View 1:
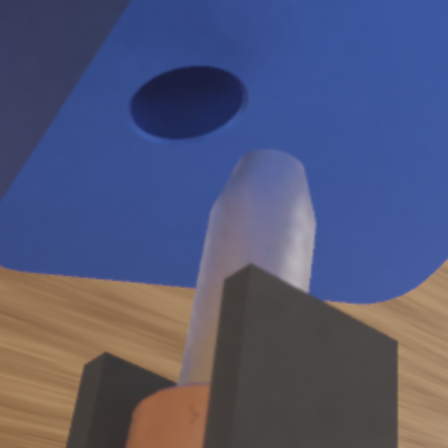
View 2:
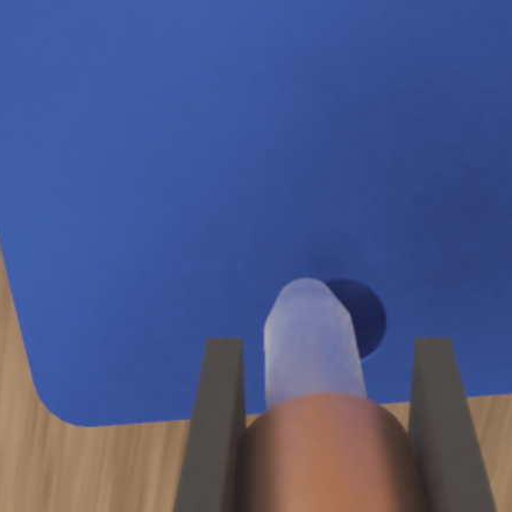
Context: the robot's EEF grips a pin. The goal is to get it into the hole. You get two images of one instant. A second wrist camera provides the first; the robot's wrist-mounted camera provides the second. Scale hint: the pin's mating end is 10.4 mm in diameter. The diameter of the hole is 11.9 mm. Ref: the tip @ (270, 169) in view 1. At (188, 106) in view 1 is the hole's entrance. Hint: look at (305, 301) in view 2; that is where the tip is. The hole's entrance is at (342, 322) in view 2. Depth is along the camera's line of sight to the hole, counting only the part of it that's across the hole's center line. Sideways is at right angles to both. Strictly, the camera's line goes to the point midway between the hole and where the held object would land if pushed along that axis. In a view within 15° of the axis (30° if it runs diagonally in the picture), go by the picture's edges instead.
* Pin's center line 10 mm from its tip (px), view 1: (258, 253)
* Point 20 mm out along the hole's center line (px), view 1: (223, 267)
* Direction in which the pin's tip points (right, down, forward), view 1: [0.05, -0.73, 0.68]
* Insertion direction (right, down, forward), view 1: [-0.28, -0.72, 0.64]
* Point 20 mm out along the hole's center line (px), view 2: (322, 384)
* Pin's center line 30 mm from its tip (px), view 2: (325, 483)
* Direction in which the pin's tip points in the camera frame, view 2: [-0.07, -0.45, 0.89]
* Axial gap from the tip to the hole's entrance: 9.2 mm
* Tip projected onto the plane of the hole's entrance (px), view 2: (316, 280)
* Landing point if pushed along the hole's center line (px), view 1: (252, 102)

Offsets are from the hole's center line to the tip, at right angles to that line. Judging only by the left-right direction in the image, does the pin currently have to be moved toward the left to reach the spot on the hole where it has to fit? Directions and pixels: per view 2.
No

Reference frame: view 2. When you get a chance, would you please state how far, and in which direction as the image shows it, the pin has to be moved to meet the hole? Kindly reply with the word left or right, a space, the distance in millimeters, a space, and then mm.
right 5.5 mm

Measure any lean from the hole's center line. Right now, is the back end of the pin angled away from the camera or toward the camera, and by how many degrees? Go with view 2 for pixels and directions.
Away from the camera, 9 degrees

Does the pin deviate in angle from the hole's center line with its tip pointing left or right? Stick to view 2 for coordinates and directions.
Left

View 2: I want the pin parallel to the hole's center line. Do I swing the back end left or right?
Left

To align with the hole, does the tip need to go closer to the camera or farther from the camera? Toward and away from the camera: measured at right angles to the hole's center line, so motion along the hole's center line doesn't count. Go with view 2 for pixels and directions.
Farther

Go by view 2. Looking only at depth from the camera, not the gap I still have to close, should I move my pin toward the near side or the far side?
Toward the far side.

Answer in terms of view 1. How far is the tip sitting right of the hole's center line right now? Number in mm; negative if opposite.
6.7
